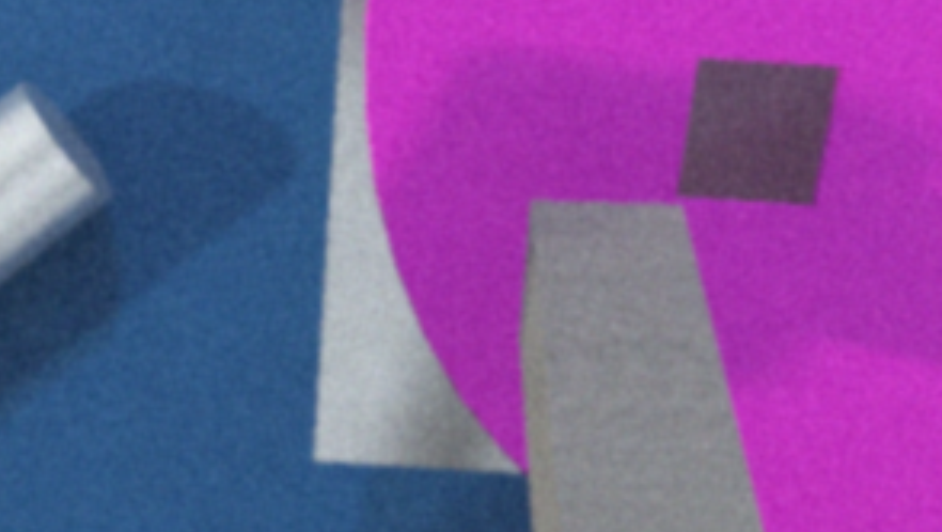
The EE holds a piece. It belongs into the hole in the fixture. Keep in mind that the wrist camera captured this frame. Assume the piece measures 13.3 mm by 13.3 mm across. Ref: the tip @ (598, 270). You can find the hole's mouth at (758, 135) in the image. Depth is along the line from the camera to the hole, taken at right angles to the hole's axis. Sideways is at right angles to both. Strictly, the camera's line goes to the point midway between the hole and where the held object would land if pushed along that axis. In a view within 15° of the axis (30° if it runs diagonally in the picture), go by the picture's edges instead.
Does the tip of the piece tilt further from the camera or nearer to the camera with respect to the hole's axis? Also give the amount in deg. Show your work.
Tip at (598, 270)
30 mm back along its center line: (623, 440)
If it were straight, that would be at (643, 396)
The difference has a component of 31.0 px further from the camera
At about 11.83 px/mm, that's 31.0 / 11.83 = 2.6 mm
Its back end leans asin(2.6 / 30) = 5° that way, so its tip points nearer to the camera
=> Nearer, 5°

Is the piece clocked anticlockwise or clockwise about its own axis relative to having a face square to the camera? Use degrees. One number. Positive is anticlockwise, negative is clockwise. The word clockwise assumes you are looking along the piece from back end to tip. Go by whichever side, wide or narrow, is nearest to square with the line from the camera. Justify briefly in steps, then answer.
Across its tip, its midline runs from (524, 268) to (672, 272)
Square to the camera, that would run from (525, 284) to (672, 256)
So it's rolled about 14° clockwise
=> -14

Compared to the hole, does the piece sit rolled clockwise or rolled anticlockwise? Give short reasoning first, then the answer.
Across its tip, its midline runs from (524, 268) to (672, 272)
Matched to the hole, that would run from (524, 265) to (671, 275)
So it's rolled about 3° anticlockwise
=> Anticlockwise

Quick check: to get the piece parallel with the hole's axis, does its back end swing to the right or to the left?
Right
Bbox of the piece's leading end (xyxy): [519, 199, 681, 339]
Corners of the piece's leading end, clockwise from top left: (530, 199), (681, 203), (663, 339), (519, 334)
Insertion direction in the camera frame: [0.02, -0.51, 0.86]
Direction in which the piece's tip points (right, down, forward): [0.06, -0.61, 0.79]

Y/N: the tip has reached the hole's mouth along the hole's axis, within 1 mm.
No
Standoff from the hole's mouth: 15.0 mm
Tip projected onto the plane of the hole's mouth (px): (580, 221)
